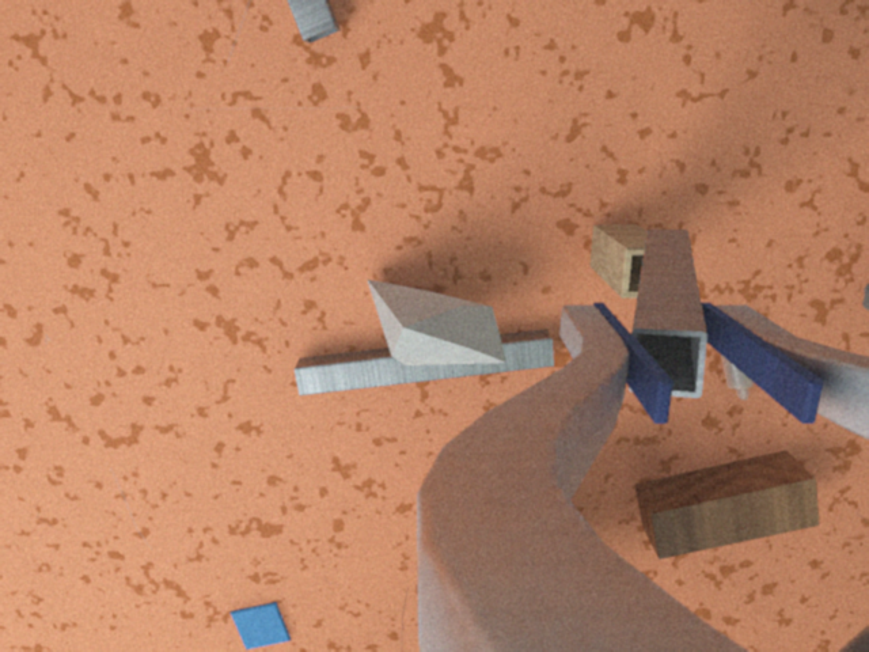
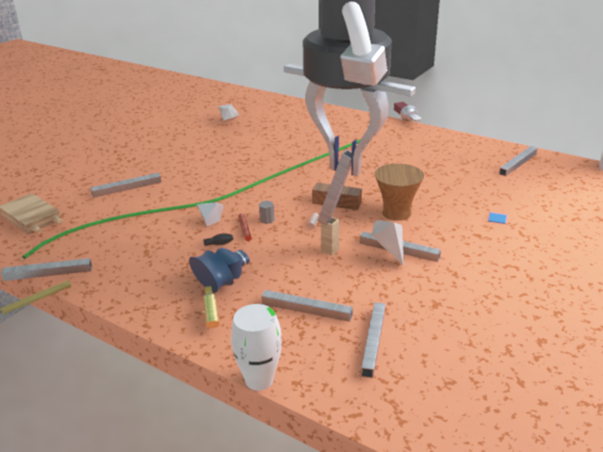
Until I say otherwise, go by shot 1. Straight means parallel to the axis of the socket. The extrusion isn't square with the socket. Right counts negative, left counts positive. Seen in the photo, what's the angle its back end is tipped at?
19°
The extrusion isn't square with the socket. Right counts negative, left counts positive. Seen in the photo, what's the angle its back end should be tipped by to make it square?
-19°
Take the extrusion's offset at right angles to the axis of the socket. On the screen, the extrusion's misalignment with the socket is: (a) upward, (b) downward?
(a) upward
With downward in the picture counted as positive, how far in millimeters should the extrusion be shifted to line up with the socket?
+7 mm
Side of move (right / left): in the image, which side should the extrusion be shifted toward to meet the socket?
Left
